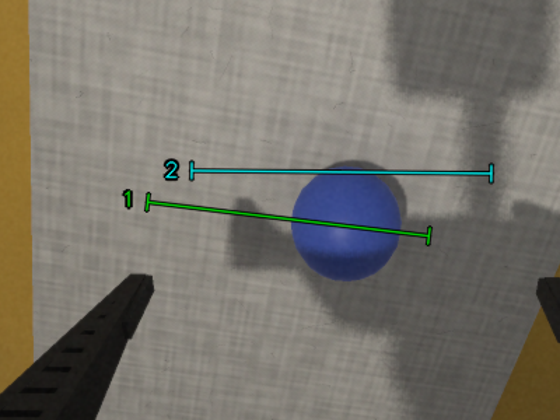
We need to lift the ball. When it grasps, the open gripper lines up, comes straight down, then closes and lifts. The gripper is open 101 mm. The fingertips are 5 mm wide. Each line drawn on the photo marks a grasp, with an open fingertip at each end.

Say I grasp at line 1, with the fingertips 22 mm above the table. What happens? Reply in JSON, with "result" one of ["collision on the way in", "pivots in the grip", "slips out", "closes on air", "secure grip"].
{"result": "secure grip"}
